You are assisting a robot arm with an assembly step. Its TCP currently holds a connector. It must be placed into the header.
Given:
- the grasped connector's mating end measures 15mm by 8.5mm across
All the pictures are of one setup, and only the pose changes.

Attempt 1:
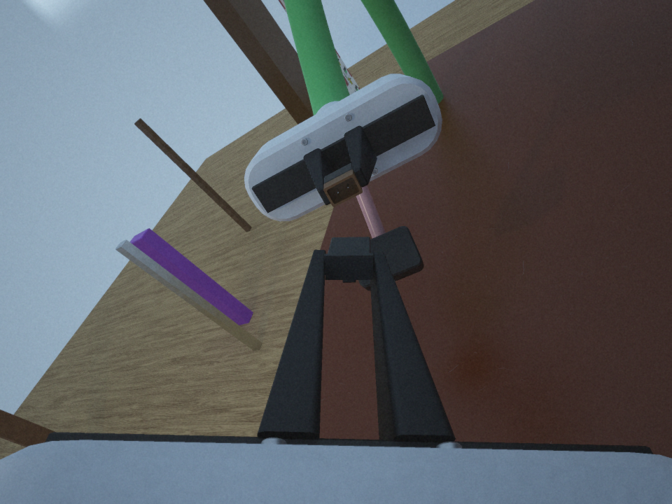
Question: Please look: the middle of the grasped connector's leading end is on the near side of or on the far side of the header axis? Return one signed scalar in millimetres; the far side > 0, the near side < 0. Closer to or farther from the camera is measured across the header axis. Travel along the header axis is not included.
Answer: 2.7

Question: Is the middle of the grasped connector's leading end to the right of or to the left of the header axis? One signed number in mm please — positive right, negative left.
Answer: 1.2

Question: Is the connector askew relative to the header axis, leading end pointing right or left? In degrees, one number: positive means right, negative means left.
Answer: 4

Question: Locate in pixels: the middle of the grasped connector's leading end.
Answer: (351, 247)

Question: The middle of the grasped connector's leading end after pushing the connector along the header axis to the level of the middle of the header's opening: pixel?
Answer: (345, 195)

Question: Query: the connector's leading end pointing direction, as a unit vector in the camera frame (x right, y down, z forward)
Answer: [0.08, -0.36, 0.93]

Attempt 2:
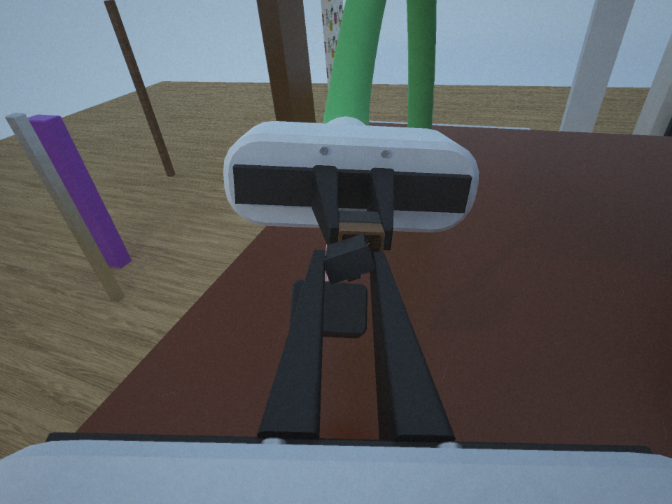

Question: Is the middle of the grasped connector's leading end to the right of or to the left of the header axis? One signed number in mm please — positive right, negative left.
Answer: -5.3

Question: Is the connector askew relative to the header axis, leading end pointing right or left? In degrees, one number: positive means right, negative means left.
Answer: 0

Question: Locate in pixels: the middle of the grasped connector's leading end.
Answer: (348, 249)

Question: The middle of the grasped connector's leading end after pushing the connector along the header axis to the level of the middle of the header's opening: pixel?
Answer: (347, 245)

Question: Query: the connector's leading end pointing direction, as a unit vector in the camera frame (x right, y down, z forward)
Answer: [0.01, -0.28, 0.96]

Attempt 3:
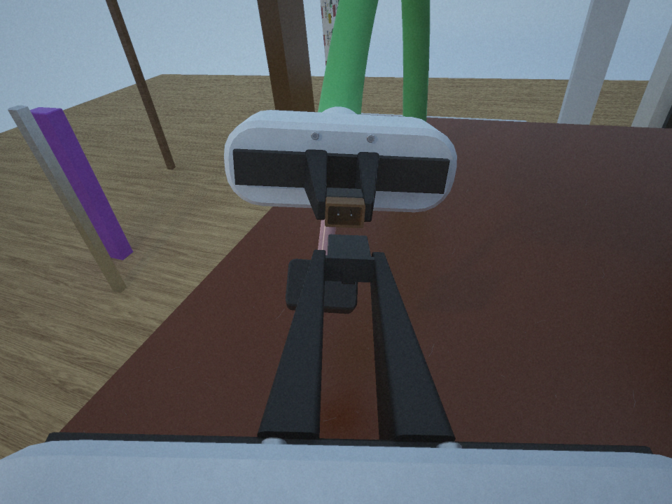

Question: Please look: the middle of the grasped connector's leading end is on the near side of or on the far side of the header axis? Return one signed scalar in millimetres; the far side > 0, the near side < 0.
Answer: 0.0

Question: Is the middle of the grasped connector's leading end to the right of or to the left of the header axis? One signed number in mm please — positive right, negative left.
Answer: 0.0

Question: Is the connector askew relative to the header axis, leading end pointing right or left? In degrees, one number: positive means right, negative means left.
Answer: 0

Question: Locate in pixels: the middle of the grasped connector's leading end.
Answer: (347, 244)

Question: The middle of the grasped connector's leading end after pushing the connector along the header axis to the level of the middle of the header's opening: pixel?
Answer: (344, 216)

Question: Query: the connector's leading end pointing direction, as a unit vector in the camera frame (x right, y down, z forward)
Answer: [-0.01, -0.46, 0.89]

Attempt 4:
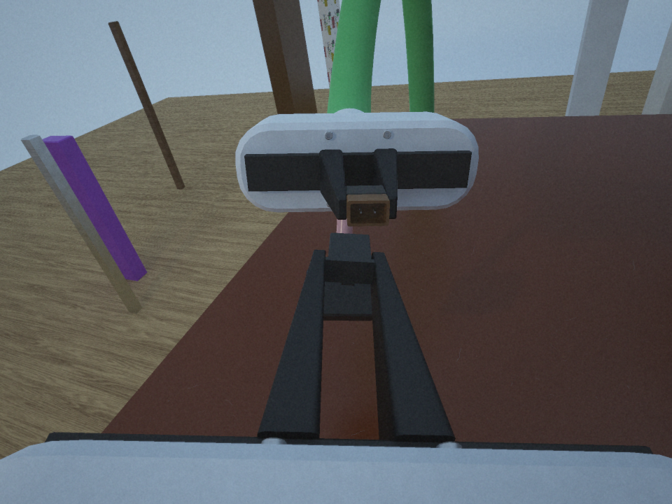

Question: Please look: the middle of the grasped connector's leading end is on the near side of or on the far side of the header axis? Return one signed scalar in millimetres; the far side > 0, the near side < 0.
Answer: 3.2

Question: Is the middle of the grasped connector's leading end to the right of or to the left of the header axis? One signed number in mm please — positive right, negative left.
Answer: -9.6

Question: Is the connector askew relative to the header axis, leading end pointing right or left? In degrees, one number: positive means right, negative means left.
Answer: 3

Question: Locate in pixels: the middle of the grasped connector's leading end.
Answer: (349, 242)

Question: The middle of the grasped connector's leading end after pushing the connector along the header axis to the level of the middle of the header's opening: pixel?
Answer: (347, 224)

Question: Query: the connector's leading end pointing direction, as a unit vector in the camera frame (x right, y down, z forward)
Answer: [0.03, -0.52, 0.85]

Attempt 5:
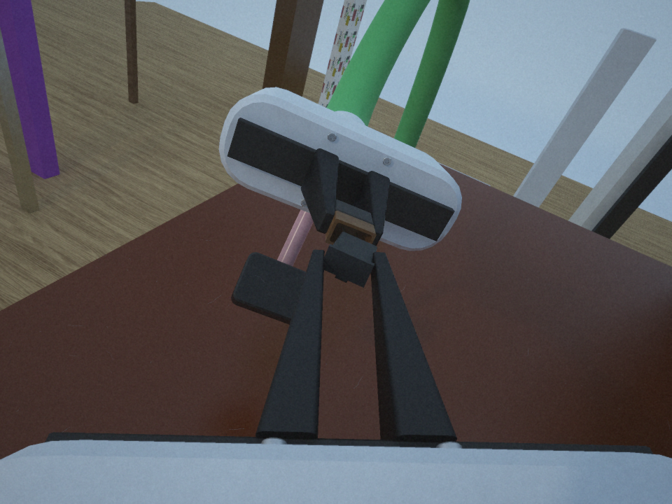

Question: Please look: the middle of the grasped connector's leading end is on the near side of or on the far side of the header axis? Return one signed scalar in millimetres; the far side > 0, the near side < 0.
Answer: 0.8

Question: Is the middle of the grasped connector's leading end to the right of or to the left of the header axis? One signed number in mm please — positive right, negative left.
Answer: 1.6

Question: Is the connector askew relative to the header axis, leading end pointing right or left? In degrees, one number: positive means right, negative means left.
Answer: 12

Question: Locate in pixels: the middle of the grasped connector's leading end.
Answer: (355, 248)

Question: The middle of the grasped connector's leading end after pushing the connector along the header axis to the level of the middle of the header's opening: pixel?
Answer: (354, 239)

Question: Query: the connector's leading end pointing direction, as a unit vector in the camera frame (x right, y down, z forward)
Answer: [0.21, -0.33, 0.92]

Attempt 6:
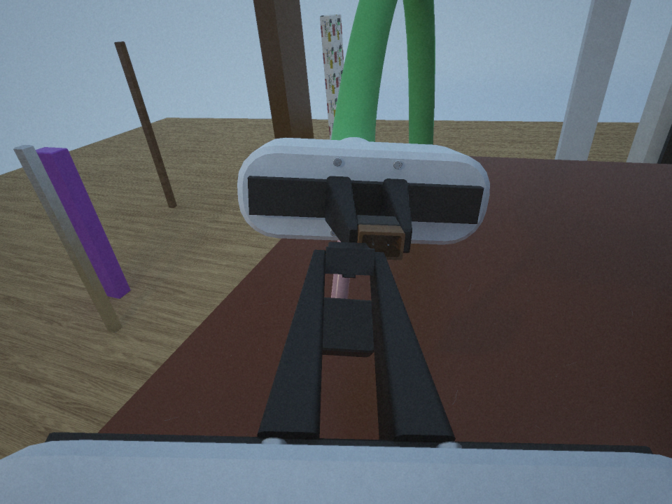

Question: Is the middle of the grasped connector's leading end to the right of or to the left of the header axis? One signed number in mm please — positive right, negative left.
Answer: -13.6

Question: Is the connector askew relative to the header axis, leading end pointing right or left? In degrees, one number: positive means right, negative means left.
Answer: -3

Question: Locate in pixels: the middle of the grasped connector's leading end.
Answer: (347, 253)

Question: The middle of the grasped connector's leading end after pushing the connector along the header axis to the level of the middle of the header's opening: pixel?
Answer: (346, 250)

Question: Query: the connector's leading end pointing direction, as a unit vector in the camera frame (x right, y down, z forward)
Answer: [-0.01, -0.14, 0.99]

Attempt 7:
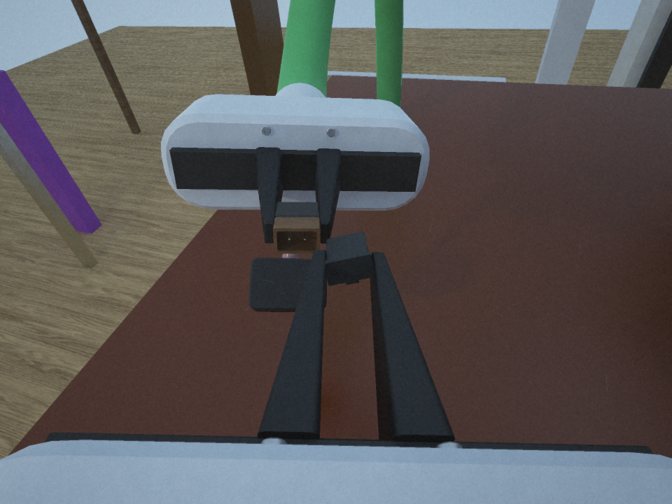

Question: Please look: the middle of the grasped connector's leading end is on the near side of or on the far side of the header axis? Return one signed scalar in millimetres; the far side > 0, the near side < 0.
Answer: 1.7

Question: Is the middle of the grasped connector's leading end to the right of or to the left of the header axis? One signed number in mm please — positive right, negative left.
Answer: 19.3

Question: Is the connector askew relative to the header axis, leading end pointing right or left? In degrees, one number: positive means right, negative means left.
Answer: 3

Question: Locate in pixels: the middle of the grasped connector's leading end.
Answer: (347, 244)

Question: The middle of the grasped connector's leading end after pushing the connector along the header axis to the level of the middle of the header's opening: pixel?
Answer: (346, 241)

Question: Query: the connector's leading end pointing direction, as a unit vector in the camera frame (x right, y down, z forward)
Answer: [-0.01, -0.46, 0.89]

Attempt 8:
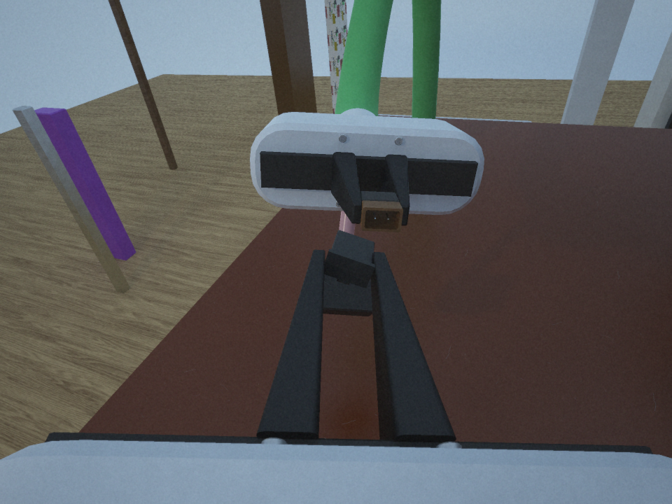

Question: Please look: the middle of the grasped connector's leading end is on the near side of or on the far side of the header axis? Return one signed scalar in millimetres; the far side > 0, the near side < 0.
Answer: -4.1

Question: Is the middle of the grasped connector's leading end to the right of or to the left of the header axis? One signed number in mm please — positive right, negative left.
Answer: -13.8

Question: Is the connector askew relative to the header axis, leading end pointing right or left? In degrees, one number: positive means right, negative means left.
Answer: 8

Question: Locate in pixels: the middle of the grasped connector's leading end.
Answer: (353, 245)

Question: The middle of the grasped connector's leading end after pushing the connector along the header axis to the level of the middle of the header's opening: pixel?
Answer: (350, 218)

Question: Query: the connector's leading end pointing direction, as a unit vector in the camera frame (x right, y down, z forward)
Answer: [0.14, -0.45, 0.88]
